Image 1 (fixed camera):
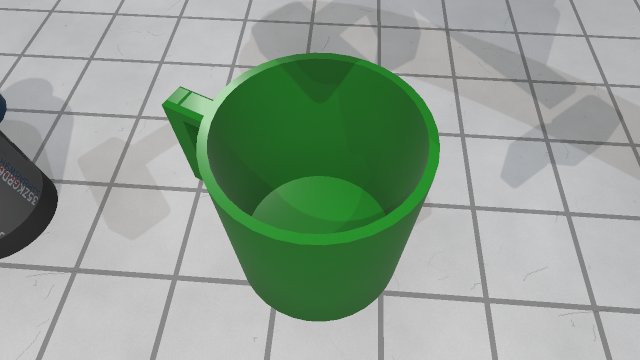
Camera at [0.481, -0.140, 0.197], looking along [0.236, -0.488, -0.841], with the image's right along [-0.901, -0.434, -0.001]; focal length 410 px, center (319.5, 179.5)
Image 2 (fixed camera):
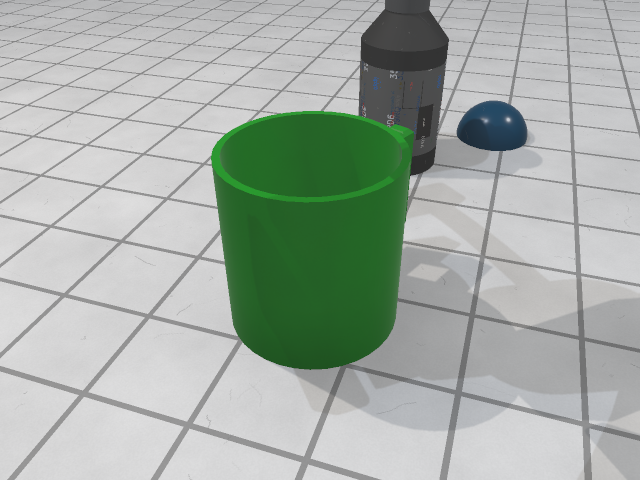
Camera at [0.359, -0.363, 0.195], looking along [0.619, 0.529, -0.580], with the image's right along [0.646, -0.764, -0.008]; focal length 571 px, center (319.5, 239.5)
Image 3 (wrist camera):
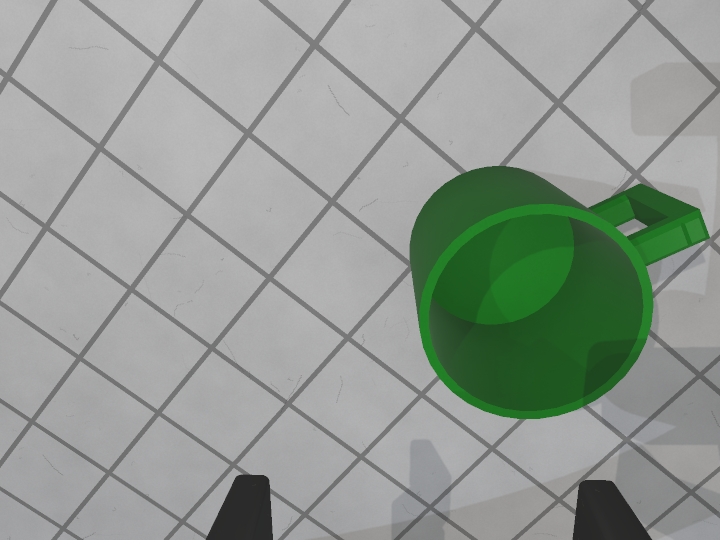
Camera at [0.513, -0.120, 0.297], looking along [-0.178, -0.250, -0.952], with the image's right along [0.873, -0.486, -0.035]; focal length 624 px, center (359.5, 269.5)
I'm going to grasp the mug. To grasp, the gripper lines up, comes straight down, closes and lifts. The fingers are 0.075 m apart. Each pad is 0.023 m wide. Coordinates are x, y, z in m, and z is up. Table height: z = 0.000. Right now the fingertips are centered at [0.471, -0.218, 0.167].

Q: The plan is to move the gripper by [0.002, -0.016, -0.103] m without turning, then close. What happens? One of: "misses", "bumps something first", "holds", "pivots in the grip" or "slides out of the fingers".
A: bumps something first

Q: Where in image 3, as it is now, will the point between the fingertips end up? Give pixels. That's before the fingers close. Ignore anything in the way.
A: [429, 373]

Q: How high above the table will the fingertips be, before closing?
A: 0.065 m

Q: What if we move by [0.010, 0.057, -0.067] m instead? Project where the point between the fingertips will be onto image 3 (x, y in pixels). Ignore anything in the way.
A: [355, 233]

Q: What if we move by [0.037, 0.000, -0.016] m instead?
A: [544, 420]

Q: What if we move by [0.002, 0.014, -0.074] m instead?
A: [397, 343]

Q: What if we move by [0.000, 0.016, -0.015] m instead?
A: [389, 431]
